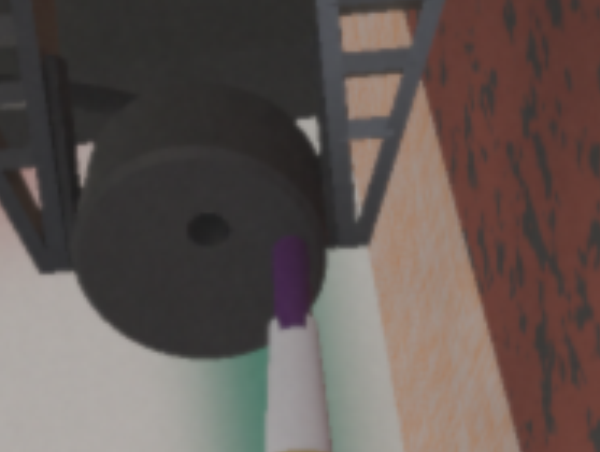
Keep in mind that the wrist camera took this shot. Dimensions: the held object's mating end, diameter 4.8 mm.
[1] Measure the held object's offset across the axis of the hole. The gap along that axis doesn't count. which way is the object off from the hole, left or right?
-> right
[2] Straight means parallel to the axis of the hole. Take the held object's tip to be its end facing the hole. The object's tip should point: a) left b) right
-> b
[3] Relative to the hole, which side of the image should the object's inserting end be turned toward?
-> Right
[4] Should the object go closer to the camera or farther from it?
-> Closer
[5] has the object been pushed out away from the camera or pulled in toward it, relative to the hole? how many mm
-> pushed out away from the camera, 1.8 mm
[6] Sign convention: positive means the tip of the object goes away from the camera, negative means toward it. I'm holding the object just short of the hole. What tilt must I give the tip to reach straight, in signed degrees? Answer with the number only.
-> 3
